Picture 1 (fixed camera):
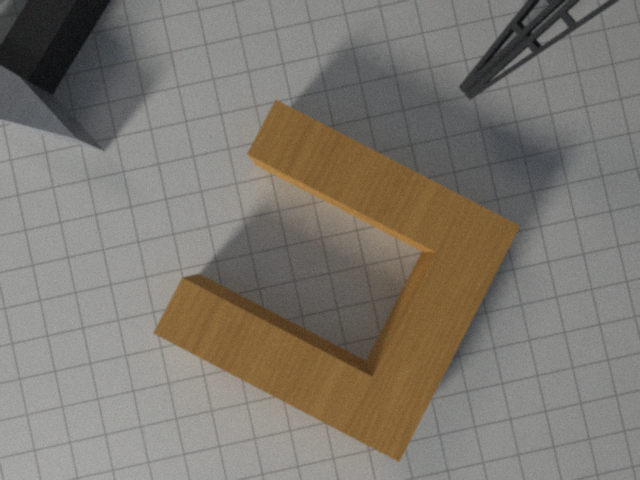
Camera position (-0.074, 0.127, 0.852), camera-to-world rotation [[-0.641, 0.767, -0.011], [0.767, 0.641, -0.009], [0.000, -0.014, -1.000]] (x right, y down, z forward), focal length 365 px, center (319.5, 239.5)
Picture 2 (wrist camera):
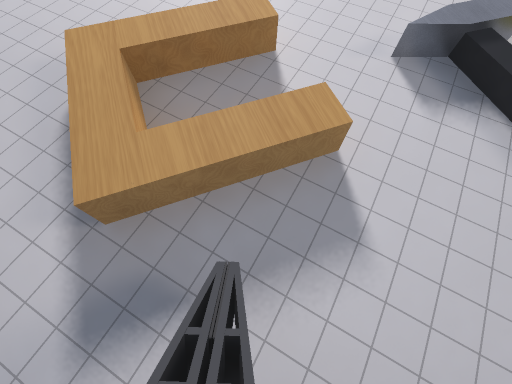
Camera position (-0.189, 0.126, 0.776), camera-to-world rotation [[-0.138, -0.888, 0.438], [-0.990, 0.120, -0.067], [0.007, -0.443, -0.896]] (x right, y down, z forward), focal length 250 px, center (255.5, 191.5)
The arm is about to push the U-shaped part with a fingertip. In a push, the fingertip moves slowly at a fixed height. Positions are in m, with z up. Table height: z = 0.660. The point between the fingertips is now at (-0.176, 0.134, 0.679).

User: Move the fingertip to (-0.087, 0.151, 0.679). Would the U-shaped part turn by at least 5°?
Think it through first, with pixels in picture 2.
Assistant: The push goes from (228, 280) to (181, 106).
In picture 2, it goes mostly up.
The center of mass is at (180, 92). Projected to the push's height, it's at (177, 82).
The push's line passes through the center of mass.
Pushing up, through the center of mass, slides it with almost no turn.
Answer: No

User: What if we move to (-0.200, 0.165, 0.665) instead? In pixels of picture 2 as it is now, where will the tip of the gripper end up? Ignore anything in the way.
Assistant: (152, 364)

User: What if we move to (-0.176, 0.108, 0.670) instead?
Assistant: (294, 273)
